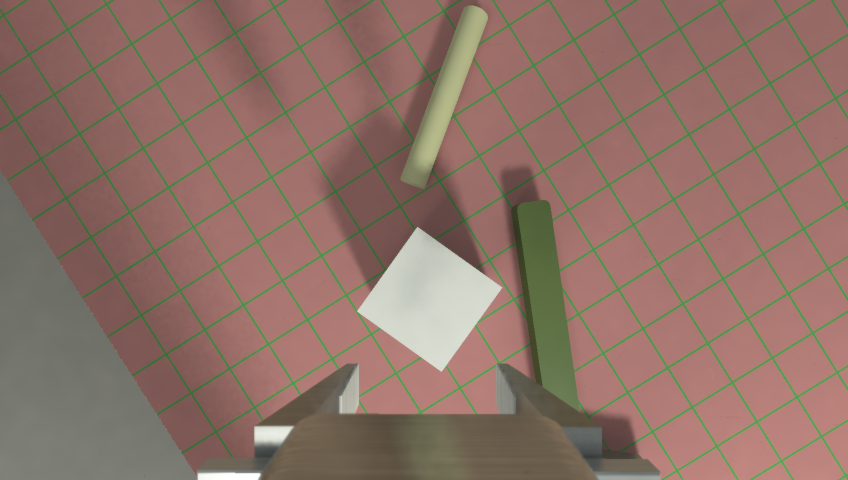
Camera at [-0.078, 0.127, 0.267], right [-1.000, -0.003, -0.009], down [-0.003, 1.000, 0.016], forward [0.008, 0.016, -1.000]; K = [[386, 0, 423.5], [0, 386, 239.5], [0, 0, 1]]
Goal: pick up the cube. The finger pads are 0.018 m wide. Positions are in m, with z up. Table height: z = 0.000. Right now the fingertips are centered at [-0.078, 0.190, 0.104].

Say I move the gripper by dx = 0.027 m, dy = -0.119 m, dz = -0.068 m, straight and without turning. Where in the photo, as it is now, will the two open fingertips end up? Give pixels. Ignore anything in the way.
[333, 140] and [430, 140]

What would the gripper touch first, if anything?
Nothing

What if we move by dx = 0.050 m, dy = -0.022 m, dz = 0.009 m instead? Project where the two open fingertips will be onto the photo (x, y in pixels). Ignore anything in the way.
[230, 335] and [374, 335]

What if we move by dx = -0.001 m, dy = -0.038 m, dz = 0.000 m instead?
[360, 294] and [497, 294]

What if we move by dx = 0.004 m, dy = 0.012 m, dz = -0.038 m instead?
[364, 378] and [475, 378]

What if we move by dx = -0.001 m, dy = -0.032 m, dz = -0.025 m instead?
[371, 297] and [490, 297]
